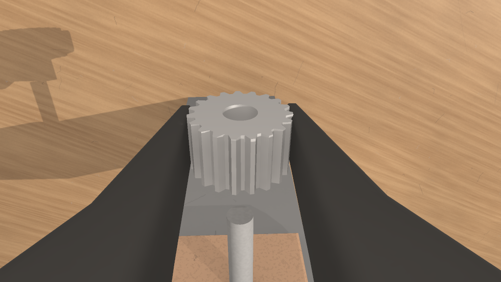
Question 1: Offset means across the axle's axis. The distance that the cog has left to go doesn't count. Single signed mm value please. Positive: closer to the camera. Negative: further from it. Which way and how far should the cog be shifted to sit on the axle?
3.9
